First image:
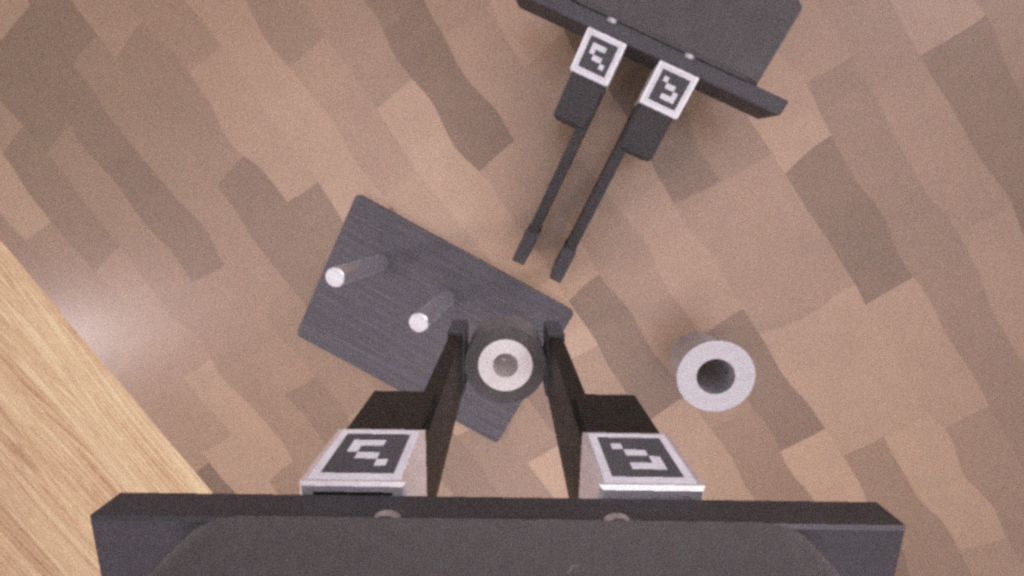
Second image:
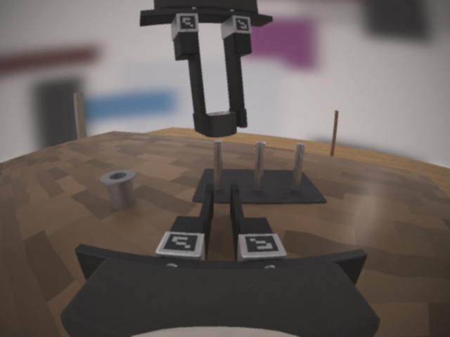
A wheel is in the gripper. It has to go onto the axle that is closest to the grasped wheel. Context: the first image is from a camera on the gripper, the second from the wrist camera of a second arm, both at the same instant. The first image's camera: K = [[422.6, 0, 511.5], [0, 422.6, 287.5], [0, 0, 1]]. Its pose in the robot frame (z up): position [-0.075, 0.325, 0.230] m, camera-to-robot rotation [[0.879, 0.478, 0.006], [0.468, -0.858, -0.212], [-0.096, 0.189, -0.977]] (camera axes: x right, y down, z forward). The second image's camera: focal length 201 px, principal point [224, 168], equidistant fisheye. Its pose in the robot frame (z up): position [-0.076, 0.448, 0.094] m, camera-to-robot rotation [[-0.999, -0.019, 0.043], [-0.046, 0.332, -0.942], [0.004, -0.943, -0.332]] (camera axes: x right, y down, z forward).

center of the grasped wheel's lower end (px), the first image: [505, 348]
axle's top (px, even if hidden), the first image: [502, 368]
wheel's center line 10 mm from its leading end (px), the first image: [505, 357]
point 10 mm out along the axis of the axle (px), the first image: [499, 377]
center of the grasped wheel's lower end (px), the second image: [220, 133]
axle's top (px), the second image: [218, 141]
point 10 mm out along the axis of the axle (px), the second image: [217, 131]
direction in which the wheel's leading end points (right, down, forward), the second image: [0.09, 0.92, 0.37]
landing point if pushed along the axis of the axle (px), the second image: [220, 143]
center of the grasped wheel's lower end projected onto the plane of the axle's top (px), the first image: [508, 341]
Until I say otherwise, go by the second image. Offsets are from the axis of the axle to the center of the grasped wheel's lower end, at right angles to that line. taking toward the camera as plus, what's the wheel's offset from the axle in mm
+13 mm
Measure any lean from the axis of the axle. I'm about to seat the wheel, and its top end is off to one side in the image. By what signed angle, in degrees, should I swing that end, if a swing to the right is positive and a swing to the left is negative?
5°
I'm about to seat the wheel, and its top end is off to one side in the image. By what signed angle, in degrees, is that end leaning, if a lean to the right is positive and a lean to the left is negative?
-5°
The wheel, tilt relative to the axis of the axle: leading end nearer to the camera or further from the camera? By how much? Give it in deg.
2° further
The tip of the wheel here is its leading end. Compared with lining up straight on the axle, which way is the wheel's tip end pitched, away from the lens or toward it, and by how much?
Away from the lens, 2°
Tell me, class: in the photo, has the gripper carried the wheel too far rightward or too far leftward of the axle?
It has carried it too far rightward.
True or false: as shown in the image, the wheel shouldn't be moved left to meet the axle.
False
